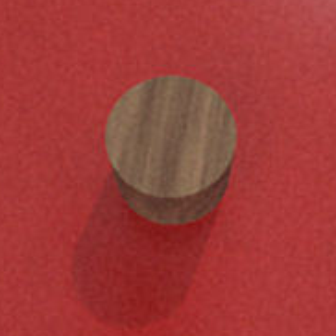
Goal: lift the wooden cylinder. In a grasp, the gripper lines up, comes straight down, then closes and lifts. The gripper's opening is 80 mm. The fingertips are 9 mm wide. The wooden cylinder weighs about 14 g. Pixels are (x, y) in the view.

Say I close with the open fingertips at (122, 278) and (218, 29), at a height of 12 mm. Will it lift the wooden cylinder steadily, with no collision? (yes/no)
yes
